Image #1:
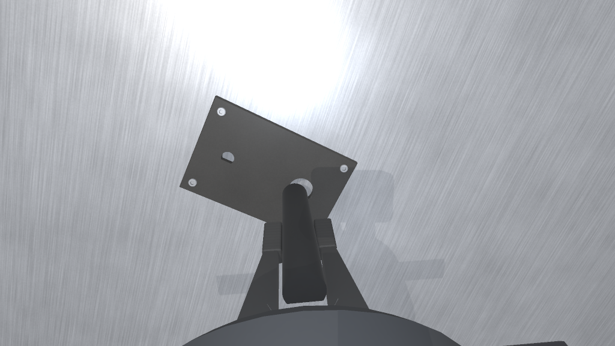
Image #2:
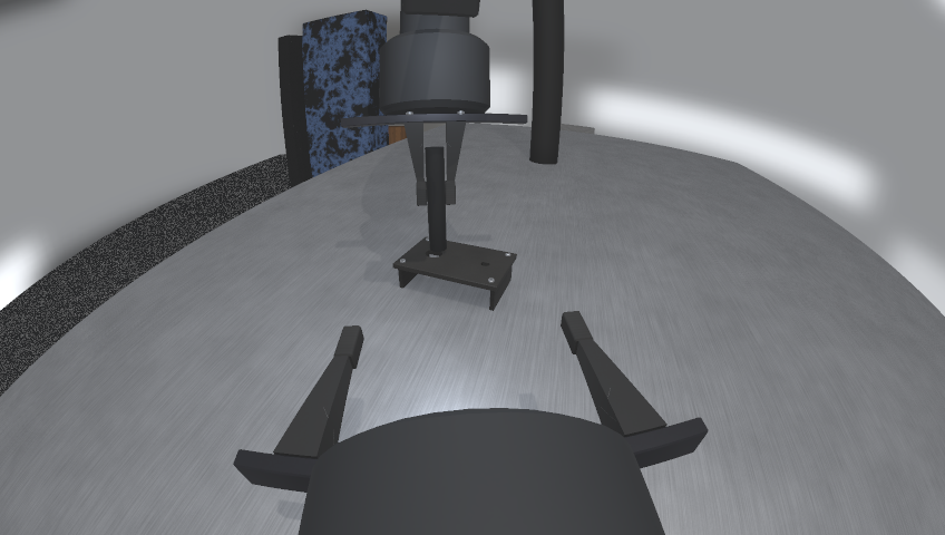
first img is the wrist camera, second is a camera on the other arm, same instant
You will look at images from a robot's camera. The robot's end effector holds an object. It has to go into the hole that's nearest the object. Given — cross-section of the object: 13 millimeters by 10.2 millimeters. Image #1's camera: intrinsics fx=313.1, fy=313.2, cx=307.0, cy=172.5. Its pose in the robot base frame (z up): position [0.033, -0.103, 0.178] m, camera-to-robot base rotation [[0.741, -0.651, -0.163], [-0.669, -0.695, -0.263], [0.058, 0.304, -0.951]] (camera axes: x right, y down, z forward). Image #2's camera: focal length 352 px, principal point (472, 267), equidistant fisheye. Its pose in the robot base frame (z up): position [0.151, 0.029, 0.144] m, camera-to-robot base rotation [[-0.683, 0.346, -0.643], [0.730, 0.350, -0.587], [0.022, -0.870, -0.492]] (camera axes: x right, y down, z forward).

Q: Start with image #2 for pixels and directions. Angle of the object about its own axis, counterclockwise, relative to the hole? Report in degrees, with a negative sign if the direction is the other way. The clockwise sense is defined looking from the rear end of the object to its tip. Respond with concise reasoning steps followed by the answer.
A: Across its tip, its midline runs from (429, 248) to (446, 247)
Matched to the hole, that would run from (430, 246) to (446, 249)
So it's rolled about 29° counterclockwise
Final answer: 29

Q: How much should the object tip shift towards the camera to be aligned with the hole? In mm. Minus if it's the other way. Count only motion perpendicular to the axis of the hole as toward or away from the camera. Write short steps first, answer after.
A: Image #2: tip at (438, 248), hole at (434, 253)
Image #1: tip at (294, 195), hole at (300, 190)
Let g be the gap along the axis, d the offset away from image #2's camera, and s the offset to the right in image #2
s ≈ 3.3 mm
In image #2 it looks 3.9 mm out along the axis: 0.89 g + 0.46 d = 3.9
In image #1 it looks 2.2 mm out along the axis: 0.36 g + 0.93 d - 0.07 s = 2.2
Solving: g = 3.8 mm, d = 1.1 mm
Final answer: 1.1

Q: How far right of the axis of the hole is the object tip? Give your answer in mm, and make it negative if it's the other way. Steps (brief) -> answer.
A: Tip at (438, 248), hole at (434, 253)
Gap along the axis ≈ 3.8 mm
Pushed straight in, it lands at (438, 252)
Its miss has a component of 4.3 px right
Scale that way ≈ 1.32 px/mm
Offset = 4.3 / 1.32 = 3.3 mm
Final answer: 3.3
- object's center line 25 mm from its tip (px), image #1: (296, 215)
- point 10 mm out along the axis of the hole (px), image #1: (301, 197)
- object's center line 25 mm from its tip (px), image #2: (436, 217)
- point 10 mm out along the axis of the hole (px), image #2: (433, 241)
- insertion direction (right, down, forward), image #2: [-0.02, 0.87, 0.49]
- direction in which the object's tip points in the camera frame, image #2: [0.00, 0.87, 0.49]
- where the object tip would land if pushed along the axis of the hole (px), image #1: (294, 192)

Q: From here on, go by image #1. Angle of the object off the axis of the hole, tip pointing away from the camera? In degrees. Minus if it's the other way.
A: 0

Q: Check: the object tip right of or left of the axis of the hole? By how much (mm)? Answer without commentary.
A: 3.3 mm left
